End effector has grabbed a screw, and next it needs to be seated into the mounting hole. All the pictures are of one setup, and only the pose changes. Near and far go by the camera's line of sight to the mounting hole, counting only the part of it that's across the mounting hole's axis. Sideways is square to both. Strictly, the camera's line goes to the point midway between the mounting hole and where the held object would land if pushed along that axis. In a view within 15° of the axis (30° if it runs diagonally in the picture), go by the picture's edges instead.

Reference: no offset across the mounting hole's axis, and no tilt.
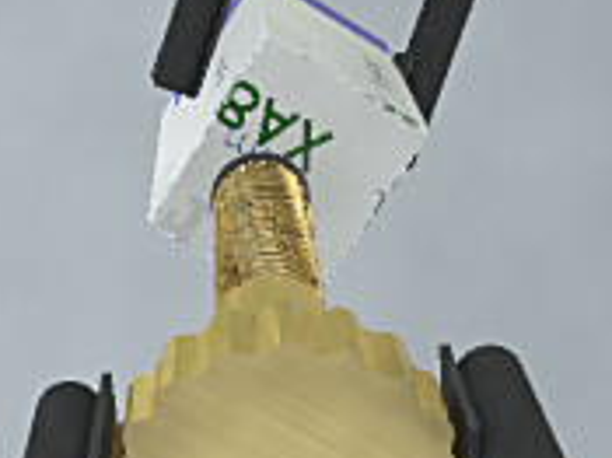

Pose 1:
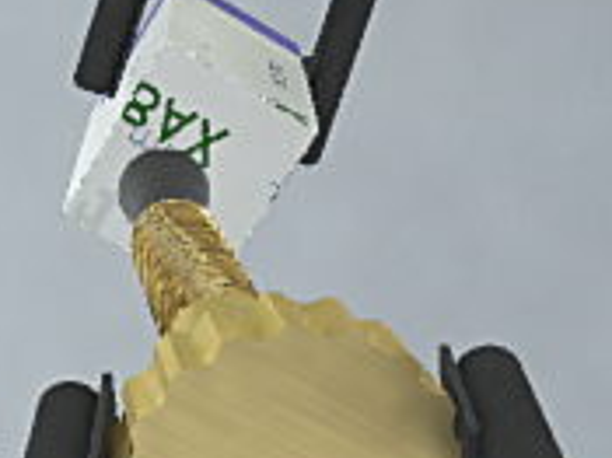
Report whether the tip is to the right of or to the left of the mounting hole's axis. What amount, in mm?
Right, 2.0 mm
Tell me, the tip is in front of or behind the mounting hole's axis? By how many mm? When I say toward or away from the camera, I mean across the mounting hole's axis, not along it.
Behind, 1.0 mm
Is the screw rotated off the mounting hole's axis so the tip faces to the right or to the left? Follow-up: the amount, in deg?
Left, 8.0 degrees
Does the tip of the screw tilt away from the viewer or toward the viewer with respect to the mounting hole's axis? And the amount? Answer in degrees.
Away, 5.1 degrees
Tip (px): (175, 242)
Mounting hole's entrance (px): (164, 192)
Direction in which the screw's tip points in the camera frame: [-0.12, -0.32, 0.94]
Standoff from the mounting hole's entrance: 17.0 mm

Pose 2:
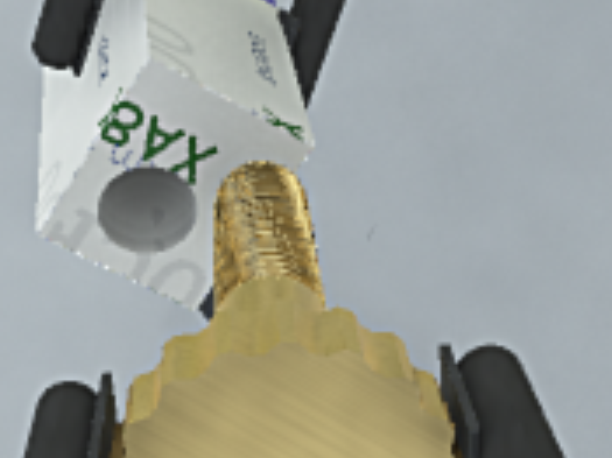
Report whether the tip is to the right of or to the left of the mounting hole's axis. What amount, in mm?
Right, 14.4 mm
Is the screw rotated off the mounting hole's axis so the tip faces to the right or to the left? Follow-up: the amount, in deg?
Right, 2.9 degrees
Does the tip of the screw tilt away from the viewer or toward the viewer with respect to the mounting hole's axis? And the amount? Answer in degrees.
Away, 12.2 degrees
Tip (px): (260, 203)
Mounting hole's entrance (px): (147, 210)
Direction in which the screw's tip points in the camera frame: [0.03, -0.40, 0.92]
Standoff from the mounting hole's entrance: 1.3 mm

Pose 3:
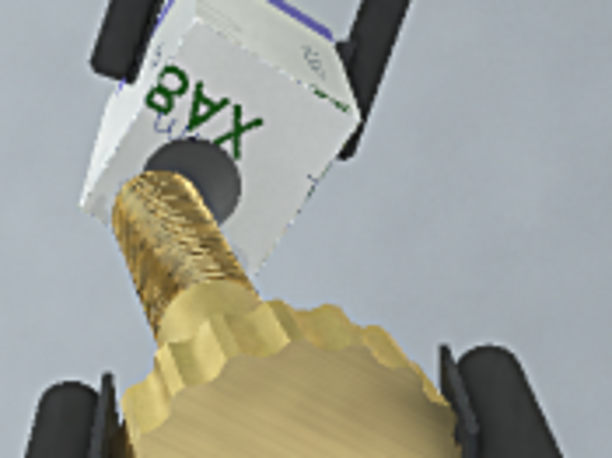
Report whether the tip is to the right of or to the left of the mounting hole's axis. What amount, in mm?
Left, 4.0 mm
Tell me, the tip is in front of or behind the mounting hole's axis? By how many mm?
Behind, 3.6 mm
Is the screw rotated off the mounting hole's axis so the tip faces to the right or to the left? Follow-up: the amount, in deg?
Left, 10.3 degrees
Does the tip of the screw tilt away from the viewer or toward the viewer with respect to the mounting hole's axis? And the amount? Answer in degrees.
Away, 1.6 degrees
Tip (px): (156, 213)
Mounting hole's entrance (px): (190, 186)
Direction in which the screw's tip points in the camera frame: [-0.15, -0.38, 0.91]
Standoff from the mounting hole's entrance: 1.1 mm

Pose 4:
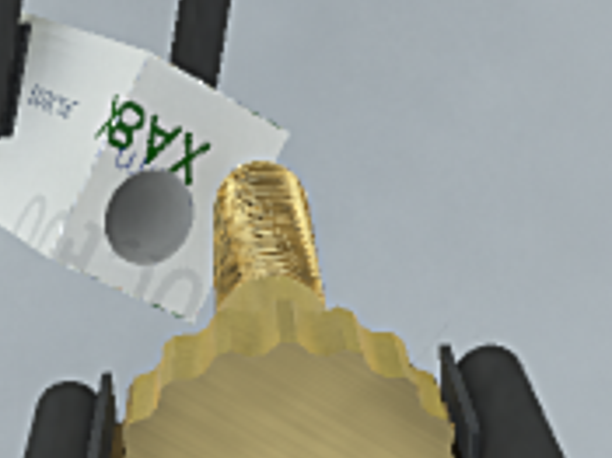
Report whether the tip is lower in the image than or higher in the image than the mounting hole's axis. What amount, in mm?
Higher, 7.9 mm
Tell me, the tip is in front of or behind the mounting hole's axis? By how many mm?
Behind, 8.5 mm
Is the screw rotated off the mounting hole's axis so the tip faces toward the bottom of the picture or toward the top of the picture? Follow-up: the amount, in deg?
Up, 16.5 degrees
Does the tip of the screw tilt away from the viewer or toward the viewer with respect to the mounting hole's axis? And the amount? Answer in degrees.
Away, 23.5 degrees
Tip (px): (260, 203)
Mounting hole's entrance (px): (149, 217)
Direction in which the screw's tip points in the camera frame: [0.03, -0.40, 0.92]
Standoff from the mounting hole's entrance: 9.0 mm

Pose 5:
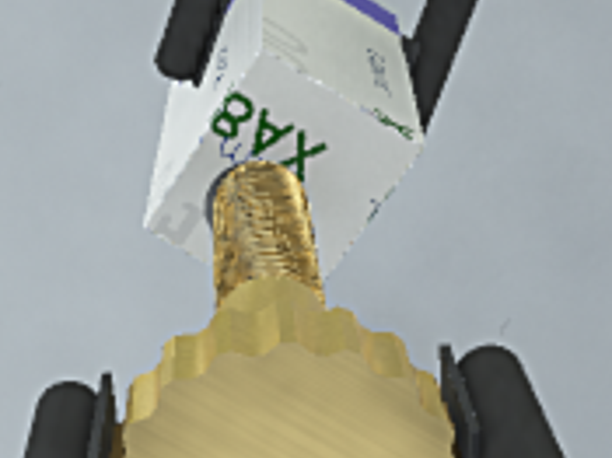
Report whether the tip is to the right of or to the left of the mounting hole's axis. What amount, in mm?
Right, 0.8 mm
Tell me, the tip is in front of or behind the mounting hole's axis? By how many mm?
In front, 1.3 mm
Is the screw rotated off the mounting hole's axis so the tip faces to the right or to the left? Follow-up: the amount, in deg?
Left, 2.1 degrees
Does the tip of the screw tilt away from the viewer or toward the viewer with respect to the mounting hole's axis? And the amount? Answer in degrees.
Away, 6.0 degrees
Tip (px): (260, 203)
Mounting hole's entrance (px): (254, 207)
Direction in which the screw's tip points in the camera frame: [0.03, -0.40, 0.92]
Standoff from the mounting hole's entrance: 1.6 mm

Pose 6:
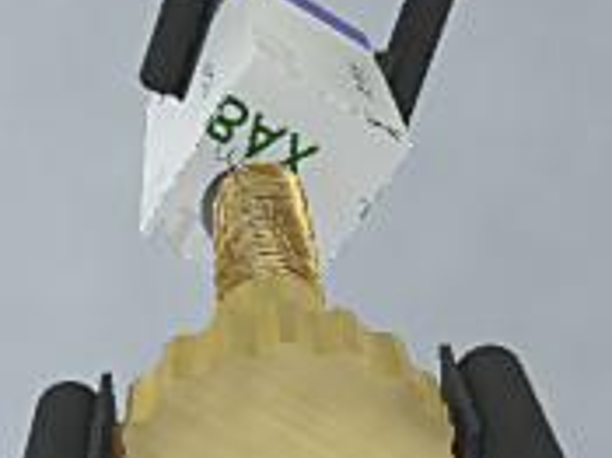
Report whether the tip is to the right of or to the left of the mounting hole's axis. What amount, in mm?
Right, 1.6 mm
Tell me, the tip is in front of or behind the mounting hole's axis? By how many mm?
In front, 3.3 mm
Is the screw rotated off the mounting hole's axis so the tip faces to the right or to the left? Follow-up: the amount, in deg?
Right, 0.9 degrees
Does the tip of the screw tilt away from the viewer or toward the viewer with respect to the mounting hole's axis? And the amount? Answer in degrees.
Away, 3.5 degrees
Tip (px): (260, 203)
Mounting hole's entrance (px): (248, 210)
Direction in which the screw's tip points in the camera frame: [0.03, -0.40, 0.92]
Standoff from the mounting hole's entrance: 6.6 mm

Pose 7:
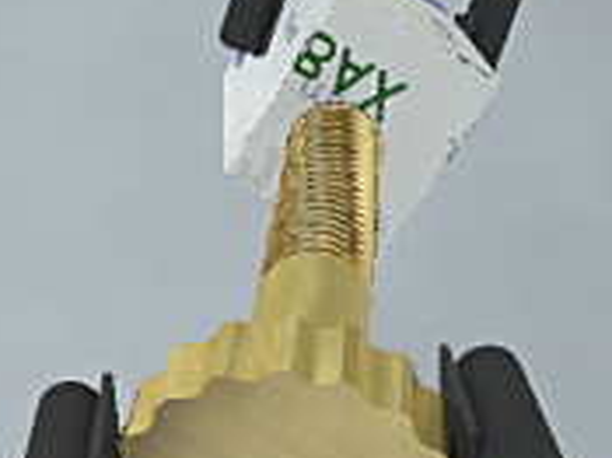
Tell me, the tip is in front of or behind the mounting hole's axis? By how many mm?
In front, 3.2 mm
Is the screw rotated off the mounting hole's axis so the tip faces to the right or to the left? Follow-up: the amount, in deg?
Right, 8.8 degrees
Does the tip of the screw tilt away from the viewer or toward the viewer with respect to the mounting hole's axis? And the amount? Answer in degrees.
Toward, 4.9 degrees
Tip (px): (335, 146)
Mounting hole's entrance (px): (334, 150)
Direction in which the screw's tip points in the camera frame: [0.15, -0.50, 0.85]
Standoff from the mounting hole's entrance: 9.3 mm
